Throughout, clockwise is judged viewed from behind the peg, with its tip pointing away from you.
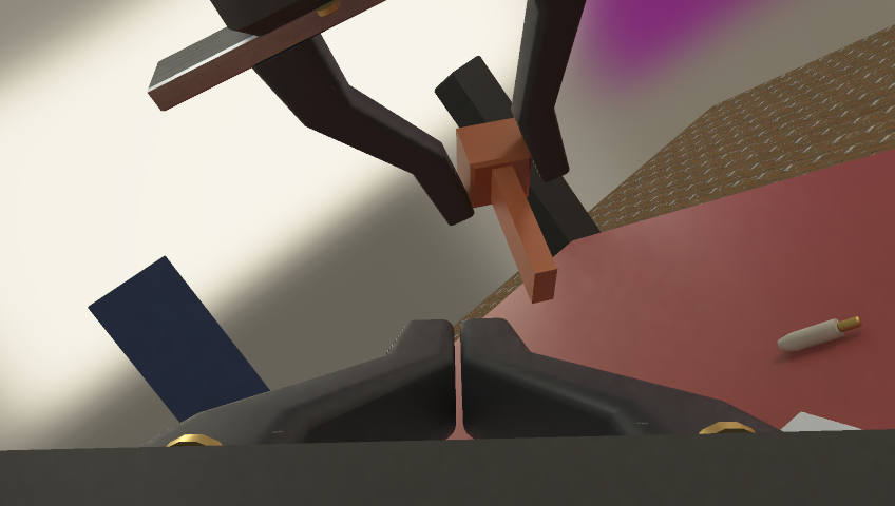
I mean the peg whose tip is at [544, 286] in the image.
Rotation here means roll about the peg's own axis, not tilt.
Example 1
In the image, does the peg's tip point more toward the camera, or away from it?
Toward
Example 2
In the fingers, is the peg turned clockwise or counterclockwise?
Counterclockwise
